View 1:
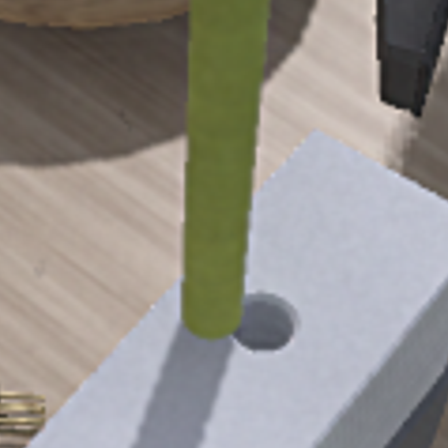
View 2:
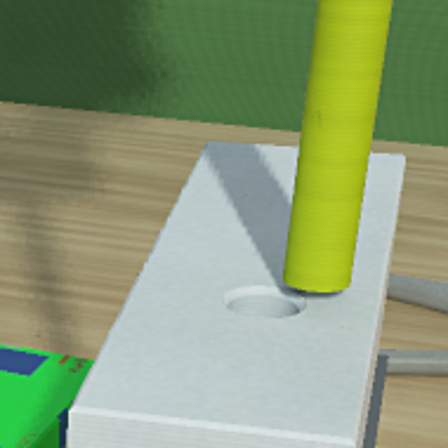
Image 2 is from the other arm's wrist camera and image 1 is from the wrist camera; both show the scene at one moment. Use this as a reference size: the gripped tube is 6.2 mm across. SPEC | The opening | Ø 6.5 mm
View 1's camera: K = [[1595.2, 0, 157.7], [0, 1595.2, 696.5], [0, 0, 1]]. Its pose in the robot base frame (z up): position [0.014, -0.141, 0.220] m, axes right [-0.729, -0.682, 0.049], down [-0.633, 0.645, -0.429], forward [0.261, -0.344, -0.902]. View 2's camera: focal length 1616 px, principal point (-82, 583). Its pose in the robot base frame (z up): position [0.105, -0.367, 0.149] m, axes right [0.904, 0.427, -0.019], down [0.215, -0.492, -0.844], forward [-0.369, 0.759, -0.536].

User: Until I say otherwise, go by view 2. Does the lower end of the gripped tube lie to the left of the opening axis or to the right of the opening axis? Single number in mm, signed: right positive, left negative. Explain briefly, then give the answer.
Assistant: Bottom at (316, 280), opening at (263, 301)
Gap along the axis ≈ 1.2 mm
Pushed straight in, it lands at (314, 293)
Its miss has a component of 49.8 px right
Scale that way ≈ 11.05 px/mm
Offset = 49.8 / 11.05 = 4.5 mm
So: 4.5

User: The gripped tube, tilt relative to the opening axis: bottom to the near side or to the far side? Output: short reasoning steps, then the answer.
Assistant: Bottom at (316, 280)
20 mm back along its center line: (346, 58)
If it were straight, that would be at (342, 61)
The difference has a component of 3.3 px to the far side
At about 3.02 px/mm, that's 3.3 / 3.02 = 1.1 mm
Its top leans asin(1.1 / 20) = 3° that way, so its bottom points to the near side
So: near side

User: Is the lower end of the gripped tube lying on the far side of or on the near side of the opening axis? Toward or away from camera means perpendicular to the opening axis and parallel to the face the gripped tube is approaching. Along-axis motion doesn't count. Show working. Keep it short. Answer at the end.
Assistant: View 2: bottom at (316, 280), opening at (263, 301)
View 1: bottom at (211, 314), opening at (262, 322)
Let g be the gap along the axis, d the offset away from view 2's camera, and s the offset to the right in view 2
s ≈ 4.5 mm
In view 2 it looks 2.2 mm out along the axis: 0.93 g + 0.38 d - 0.01 s = 2.2
In view 1 it looks 0.0 mm out along the axis: 0.63 g - 0.72 d + 0.29 s = 0.0
Solving: g = 1.2 mm, d = 2.9 mm
So: far side

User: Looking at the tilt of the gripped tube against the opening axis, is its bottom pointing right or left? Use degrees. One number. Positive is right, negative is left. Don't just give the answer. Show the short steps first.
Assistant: Bottom at (316, 280)
20 mm back along its center line: (346, 58)
If it were straight, that would be at (342, 61)
The difference has a component of 4.2 px right
At about 11.92 px/mm, that's 4.2 / 11.92 = 0.4 mm
Its top leans asin(0.4 / 20) = 1° that way, so its bottom points left
So: -1
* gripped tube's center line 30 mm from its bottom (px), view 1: (224, 93)
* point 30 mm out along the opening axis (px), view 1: (301, 96)
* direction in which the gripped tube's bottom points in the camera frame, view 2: [-0.01, 0.87, 0.49]
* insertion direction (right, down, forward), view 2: [0.02, 0.84, 0.54]
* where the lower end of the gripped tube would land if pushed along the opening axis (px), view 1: (210, 322)

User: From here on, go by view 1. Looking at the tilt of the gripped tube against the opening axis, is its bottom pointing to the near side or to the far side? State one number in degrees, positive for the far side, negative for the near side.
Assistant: 2

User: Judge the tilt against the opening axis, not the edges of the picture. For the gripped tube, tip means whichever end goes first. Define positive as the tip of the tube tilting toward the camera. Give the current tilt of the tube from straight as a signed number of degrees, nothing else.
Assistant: -2
